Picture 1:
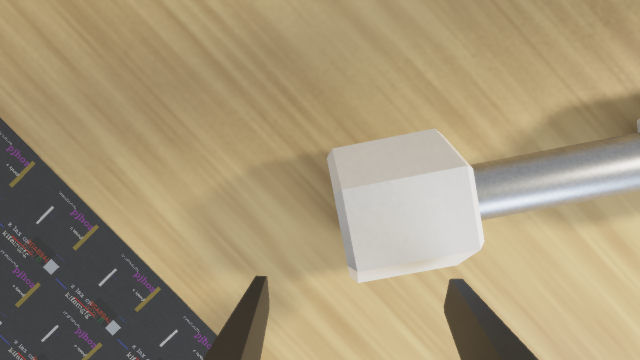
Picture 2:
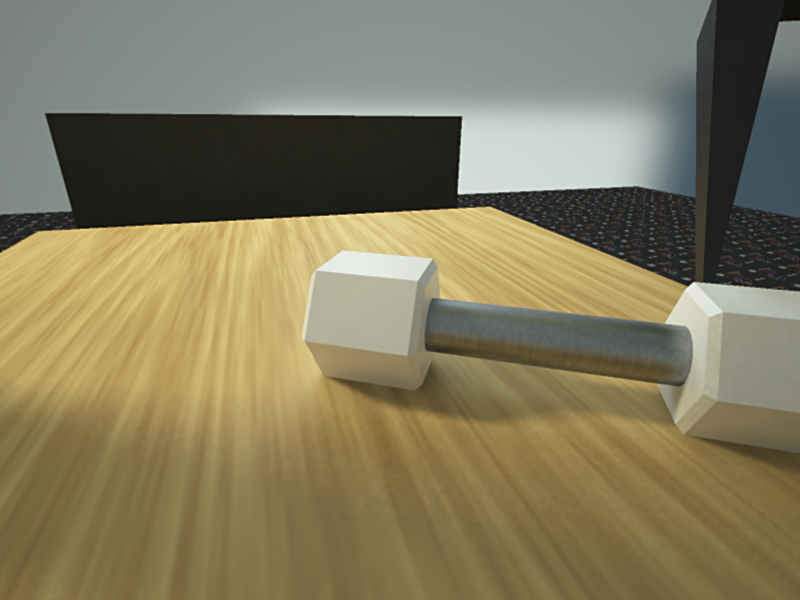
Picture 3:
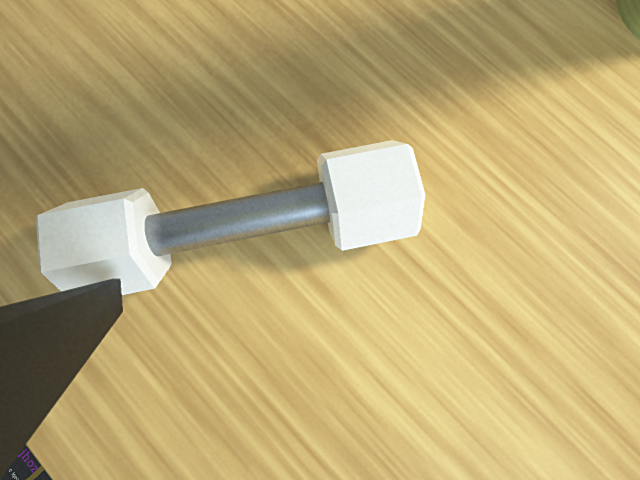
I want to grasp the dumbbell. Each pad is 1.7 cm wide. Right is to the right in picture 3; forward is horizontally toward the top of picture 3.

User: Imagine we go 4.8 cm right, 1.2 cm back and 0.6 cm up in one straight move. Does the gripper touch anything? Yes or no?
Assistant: No
